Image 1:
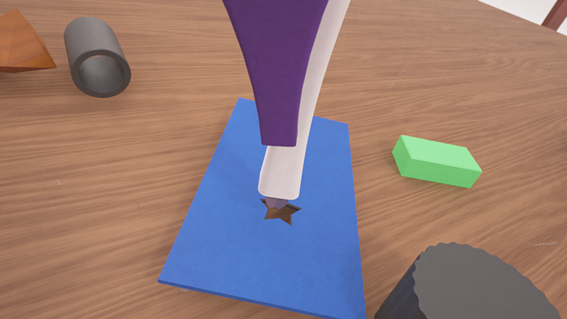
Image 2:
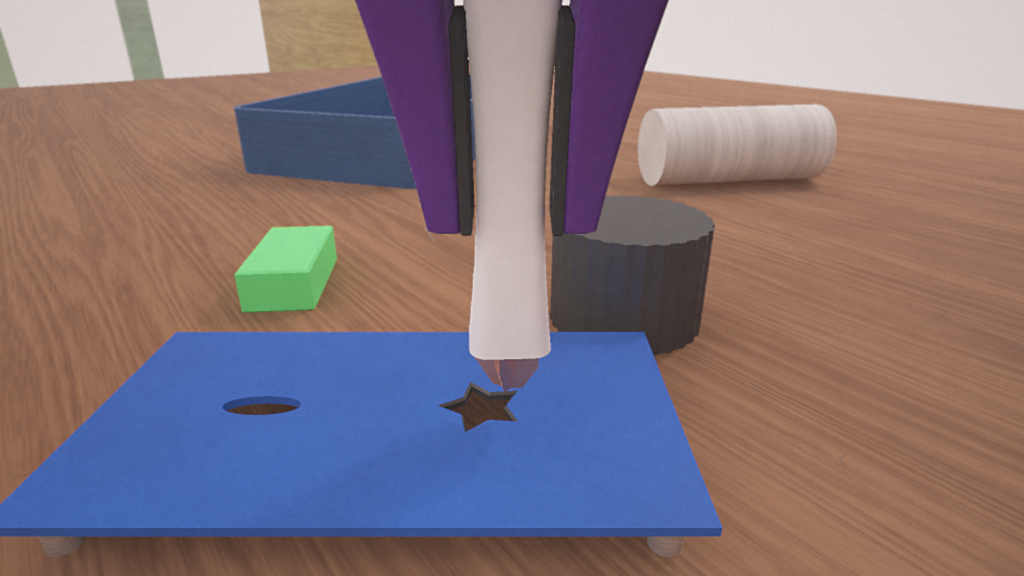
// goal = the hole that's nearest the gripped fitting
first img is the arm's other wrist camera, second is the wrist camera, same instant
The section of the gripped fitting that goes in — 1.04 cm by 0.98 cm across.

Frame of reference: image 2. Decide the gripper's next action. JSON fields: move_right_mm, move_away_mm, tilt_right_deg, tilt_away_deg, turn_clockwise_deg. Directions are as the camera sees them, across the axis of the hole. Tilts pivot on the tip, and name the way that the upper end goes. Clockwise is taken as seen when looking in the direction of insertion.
{"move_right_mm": -4.5, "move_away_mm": 2.7, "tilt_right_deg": 0, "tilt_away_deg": 3, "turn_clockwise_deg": 4}
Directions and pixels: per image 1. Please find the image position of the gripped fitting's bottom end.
x=274, y=203
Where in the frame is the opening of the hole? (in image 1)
x=280, y=208
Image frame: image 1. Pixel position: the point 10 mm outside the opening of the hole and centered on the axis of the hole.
x=287, y=186
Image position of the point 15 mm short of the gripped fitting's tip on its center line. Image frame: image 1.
x=282, y=165
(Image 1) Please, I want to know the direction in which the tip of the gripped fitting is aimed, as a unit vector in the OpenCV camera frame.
[-0.16, 0.77, 0.61]
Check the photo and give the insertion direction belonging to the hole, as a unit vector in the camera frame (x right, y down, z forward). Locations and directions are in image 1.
[-0.21, 0.77, 0.61]
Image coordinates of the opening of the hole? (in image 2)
x=481, y=405
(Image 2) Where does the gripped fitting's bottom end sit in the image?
x=508, y=382
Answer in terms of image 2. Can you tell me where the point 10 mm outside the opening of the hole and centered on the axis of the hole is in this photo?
x=480, y=354
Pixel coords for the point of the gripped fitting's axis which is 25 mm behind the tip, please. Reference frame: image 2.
x=509, y=241
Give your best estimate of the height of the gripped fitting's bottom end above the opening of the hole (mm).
6.2
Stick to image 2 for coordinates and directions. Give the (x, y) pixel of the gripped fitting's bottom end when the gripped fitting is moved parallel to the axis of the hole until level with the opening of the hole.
x=508, y=414
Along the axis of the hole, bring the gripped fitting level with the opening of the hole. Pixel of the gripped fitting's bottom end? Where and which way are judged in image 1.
x=270, y=217
